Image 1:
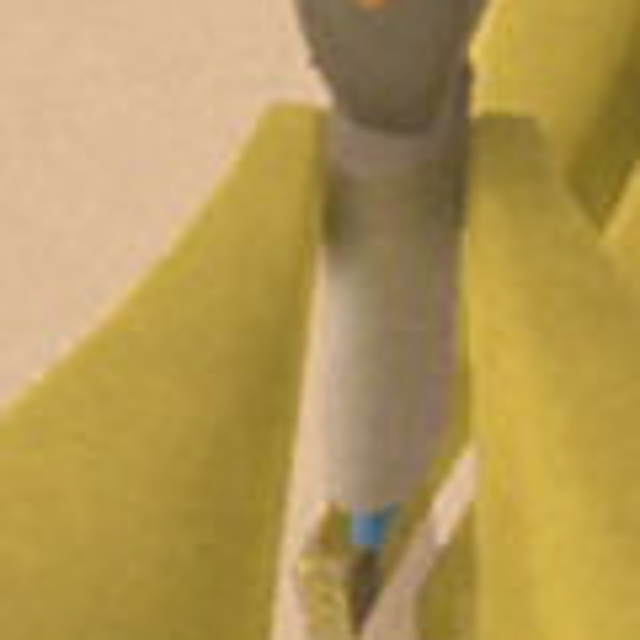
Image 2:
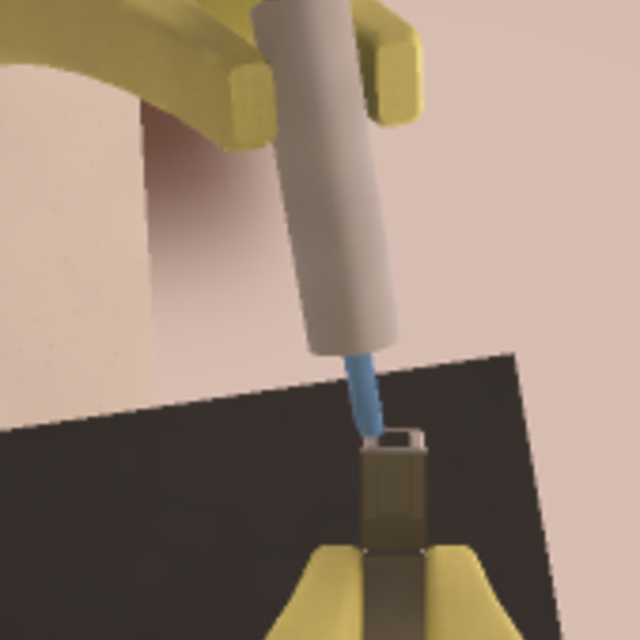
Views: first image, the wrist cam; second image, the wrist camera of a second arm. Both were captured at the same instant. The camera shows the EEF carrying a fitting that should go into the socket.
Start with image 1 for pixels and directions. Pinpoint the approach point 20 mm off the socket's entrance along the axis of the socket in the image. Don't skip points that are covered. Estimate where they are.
(318, 301)

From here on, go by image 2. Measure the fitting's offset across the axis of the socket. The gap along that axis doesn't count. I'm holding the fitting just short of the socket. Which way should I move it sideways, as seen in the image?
Right.

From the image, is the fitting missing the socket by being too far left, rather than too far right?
Yes

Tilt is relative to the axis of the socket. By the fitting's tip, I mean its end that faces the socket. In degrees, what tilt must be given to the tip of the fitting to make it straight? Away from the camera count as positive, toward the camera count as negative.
-2°

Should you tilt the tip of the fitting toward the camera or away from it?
toward

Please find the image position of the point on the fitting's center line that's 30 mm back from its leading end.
(313, 89)

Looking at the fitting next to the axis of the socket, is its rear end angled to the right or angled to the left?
Left

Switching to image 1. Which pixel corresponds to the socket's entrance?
(357, 505)

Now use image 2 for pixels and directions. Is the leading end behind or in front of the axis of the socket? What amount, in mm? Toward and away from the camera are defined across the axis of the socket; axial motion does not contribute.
0 mm

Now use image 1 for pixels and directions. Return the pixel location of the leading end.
(381, 506)

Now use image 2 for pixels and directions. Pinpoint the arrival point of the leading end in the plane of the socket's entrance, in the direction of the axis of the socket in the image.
(369, 438)

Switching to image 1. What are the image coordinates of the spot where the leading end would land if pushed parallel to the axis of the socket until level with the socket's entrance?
(383, 515)

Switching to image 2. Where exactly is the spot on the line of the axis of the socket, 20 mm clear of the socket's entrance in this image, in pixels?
(393, 214)

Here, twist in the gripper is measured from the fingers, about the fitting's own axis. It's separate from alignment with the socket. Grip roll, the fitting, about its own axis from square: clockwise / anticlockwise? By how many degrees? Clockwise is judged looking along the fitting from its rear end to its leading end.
Clockwise, 14 deg

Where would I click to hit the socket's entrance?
(393, 438)

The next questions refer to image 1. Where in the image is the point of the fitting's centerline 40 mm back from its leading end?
(402, 60)

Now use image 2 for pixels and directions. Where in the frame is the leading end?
(369, 428)

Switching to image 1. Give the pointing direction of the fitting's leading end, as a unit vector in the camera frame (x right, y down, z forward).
[-0.02, 0.79, 0.61]
